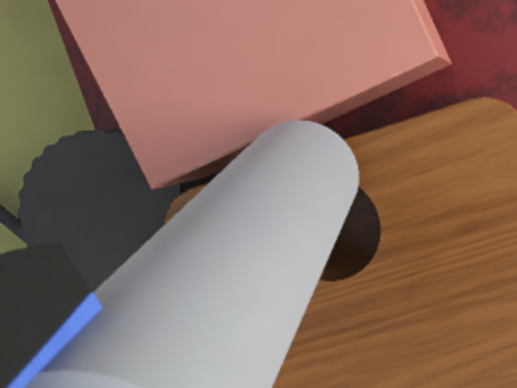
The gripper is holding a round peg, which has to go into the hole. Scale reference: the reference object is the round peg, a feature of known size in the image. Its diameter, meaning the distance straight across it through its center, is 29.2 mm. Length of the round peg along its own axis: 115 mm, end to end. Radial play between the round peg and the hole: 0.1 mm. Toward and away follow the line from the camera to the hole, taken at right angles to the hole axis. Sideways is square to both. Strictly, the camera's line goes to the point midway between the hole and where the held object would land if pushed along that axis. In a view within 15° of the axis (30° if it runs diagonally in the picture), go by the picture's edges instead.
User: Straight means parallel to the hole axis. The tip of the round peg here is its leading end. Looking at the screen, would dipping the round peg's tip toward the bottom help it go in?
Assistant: Yes
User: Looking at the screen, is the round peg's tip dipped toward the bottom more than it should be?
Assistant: No
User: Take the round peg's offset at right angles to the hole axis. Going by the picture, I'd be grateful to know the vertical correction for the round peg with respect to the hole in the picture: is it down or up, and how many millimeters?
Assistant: Down, 16.4 mm
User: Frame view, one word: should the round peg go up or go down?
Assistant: down
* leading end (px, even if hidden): (304, 172)
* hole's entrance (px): (327, 229)
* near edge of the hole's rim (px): (375, 207)
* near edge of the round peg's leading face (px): (346, 152)
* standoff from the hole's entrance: 3.8 mm
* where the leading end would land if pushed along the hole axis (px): (308, 170)
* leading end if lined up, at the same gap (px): (323, 231)
